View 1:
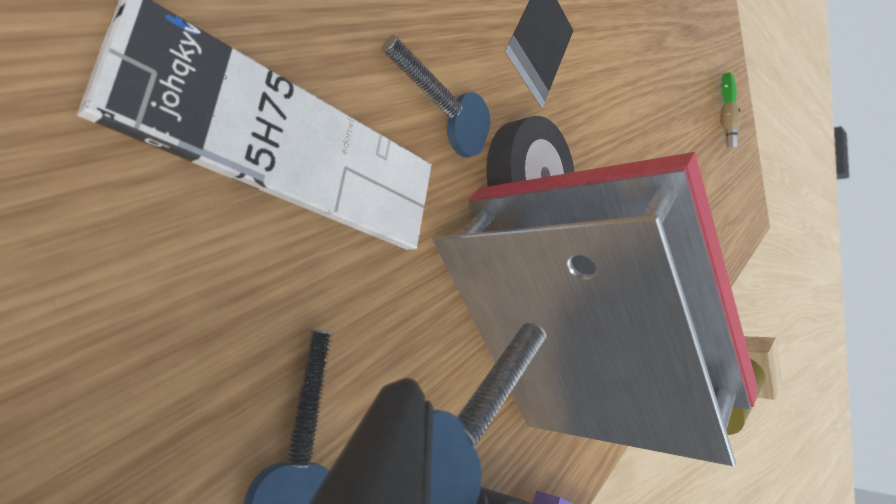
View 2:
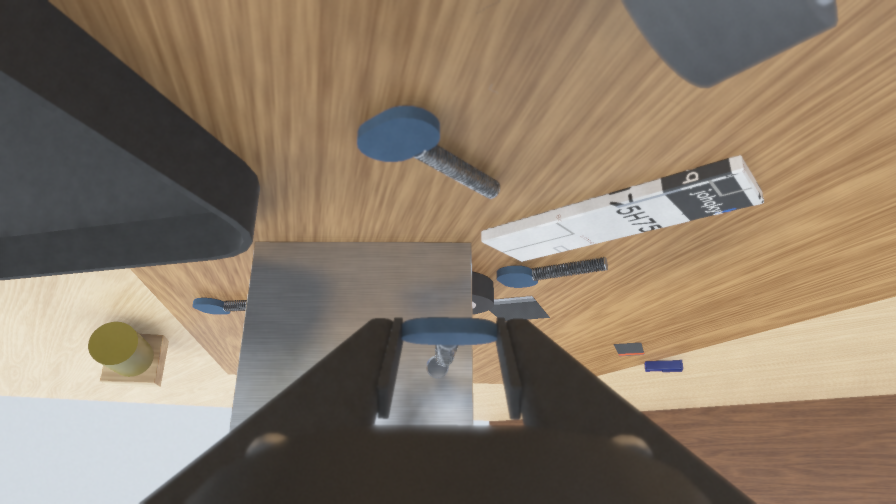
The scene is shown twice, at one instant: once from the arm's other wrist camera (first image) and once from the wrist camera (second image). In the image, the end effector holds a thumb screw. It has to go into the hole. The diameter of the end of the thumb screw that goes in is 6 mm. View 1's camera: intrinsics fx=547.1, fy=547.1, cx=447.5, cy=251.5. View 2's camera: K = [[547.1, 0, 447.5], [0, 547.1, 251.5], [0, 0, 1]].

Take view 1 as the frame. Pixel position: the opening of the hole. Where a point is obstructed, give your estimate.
x=581, y=267
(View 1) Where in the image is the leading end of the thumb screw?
x=534, y=331
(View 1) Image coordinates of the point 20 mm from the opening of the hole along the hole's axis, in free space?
x=549, y=316
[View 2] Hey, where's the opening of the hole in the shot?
x=437, y=366
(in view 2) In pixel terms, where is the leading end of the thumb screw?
x=444, y=356
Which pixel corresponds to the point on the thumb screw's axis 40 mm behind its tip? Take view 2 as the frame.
x=449, y=331
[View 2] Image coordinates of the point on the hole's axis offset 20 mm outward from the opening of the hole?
x=436, y=357
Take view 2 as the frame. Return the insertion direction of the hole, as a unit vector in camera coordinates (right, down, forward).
[0.00, 0.35, 0.94]
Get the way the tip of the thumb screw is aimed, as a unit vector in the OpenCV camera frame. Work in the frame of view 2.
[-0.04, 0.33, 0.94]
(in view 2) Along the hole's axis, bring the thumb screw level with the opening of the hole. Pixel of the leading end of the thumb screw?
x=445, y=370
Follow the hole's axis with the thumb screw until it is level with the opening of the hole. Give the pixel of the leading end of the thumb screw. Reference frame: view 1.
x=582, y=258
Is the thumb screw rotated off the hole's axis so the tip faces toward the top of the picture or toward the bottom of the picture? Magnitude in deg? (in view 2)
up, 1°
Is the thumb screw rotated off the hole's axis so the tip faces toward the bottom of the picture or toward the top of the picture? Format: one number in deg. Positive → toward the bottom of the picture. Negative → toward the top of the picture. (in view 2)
-1
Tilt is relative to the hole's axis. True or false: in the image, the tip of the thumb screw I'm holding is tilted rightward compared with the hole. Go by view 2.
False
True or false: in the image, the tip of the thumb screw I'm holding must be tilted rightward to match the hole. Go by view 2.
True
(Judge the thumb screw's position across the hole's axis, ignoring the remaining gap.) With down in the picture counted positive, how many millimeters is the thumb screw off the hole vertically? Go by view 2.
1.2 mm
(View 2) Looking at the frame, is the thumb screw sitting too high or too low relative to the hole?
Too low
